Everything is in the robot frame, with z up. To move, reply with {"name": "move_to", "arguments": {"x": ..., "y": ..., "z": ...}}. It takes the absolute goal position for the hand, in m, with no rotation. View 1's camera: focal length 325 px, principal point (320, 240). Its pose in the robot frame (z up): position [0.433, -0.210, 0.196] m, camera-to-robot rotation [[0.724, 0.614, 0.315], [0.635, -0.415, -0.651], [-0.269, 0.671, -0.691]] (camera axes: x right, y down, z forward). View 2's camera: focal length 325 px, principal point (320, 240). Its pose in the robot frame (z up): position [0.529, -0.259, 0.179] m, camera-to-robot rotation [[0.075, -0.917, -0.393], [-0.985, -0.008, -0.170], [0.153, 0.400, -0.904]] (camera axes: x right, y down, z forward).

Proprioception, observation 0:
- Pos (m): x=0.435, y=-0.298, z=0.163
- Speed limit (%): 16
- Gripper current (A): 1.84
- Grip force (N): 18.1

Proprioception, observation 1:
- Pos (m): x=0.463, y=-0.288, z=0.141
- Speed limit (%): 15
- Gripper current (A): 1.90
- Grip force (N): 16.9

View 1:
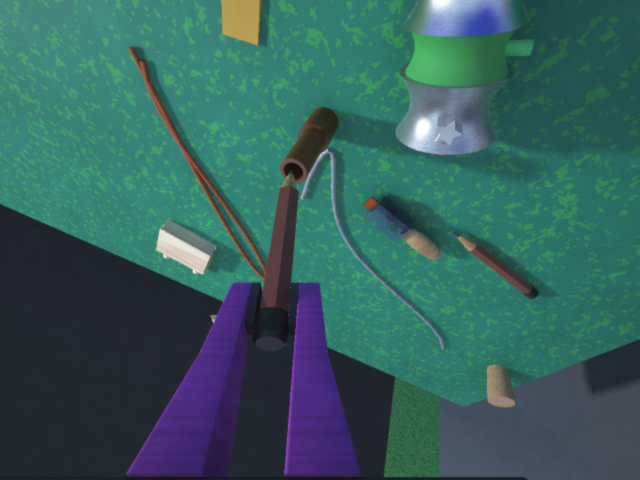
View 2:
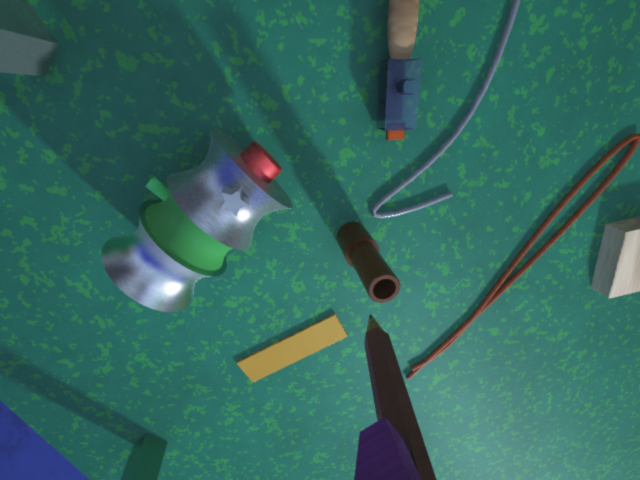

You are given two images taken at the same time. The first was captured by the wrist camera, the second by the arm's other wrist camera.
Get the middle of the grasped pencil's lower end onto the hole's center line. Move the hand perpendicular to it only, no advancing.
{"name": "move_to", "arguments": {"x": 0.466, "y": -0.299, "z": 0.141}}
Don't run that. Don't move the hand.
{"name": "move_to", "arguments": {"x": 0.463, "y": -0.288, "z": 0.141}}
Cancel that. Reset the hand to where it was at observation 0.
{"name": "move_to", "arguments": {"x": 0.435, "y": -0.298, "z": 0.163}}
